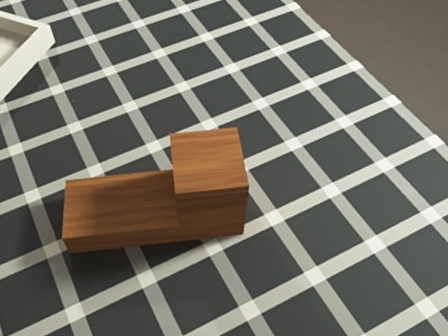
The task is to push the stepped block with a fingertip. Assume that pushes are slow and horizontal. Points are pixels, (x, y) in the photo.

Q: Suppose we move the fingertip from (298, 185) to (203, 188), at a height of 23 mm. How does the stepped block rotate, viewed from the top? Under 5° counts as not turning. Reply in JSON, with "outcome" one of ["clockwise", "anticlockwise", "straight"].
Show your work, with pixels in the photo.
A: In the photo, it goes mostly left.
The center of mass is at (174, 195). Projected to the push's height, it's at (174, 188).
The push's line passes through the center of mass.
Pushing left, through the center of mass, slides it with almost no turn.
Answer: {"outcome": "straight"}
